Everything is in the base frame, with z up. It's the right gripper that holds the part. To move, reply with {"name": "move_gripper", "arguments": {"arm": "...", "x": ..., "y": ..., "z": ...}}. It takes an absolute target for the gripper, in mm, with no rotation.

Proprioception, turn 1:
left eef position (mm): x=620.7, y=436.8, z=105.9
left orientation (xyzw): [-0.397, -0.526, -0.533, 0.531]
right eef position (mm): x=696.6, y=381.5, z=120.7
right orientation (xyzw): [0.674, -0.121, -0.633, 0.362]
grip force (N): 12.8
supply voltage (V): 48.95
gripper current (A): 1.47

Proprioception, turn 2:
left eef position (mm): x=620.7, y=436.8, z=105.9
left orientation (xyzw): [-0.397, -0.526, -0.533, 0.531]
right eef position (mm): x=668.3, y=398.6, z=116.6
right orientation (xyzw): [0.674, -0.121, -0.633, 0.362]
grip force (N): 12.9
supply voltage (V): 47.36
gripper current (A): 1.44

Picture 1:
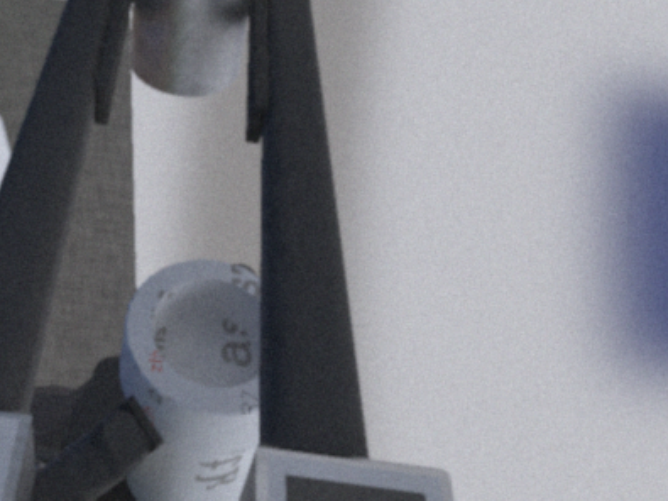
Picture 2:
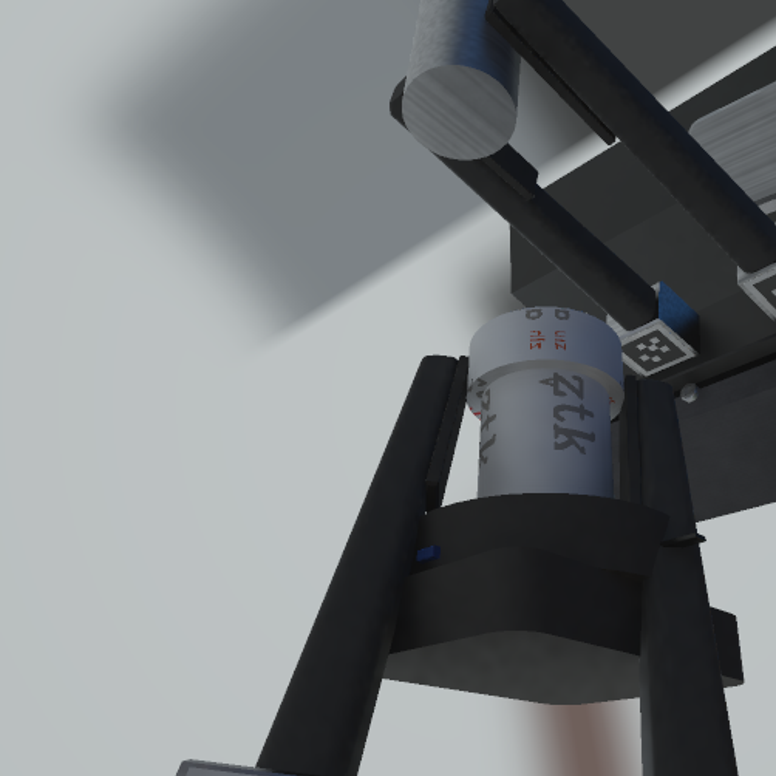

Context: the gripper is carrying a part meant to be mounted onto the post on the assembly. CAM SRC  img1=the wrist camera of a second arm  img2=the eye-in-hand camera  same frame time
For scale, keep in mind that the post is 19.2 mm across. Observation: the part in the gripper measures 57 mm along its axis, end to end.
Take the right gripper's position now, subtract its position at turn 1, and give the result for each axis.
x=-28.3, y=17.1, z=-4.1
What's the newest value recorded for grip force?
12.9 N
